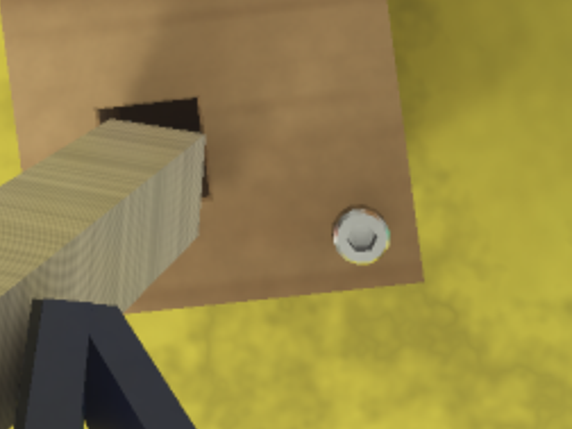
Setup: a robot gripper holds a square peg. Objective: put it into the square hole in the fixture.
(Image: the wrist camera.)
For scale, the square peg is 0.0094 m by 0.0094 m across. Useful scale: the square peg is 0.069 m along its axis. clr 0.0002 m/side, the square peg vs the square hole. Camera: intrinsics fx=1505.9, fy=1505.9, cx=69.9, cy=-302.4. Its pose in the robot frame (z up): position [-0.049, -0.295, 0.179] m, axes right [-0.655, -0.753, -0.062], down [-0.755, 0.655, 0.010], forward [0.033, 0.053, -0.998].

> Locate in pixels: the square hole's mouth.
(153, 153)
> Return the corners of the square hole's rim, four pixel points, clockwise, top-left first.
(97, 109), (196, 98), (210, 197), (111, 208)
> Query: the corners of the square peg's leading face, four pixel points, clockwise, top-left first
(110, 118), (205, 134), (198, 236), (102, 218)
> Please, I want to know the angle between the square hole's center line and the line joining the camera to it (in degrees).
17 degrees
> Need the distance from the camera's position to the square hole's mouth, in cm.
15.3 cm
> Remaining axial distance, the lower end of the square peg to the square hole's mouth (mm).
4.9 mm
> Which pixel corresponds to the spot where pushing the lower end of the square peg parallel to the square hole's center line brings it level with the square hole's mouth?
(154, 160)
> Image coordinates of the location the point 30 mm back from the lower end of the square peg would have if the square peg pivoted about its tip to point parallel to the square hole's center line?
(151, 308)
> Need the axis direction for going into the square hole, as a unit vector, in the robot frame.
[0.00, 0.00, -1.00]
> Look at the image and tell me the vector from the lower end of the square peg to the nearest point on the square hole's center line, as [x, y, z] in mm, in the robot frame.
[0.5, -0.4, 0.0]
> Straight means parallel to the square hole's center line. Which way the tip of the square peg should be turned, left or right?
It should be turned to the left.
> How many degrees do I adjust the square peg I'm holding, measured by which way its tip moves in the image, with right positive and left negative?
-16°
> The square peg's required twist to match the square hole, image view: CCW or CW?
CCW
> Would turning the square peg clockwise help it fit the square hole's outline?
No.
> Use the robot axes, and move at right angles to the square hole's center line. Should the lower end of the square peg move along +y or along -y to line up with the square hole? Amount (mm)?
-y, 0.4 mm
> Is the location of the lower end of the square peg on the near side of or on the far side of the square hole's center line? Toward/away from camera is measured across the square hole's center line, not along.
Far side
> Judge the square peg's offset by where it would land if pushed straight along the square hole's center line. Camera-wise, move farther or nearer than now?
Nearer
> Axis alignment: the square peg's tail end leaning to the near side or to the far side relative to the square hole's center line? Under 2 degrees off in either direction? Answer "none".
Near side
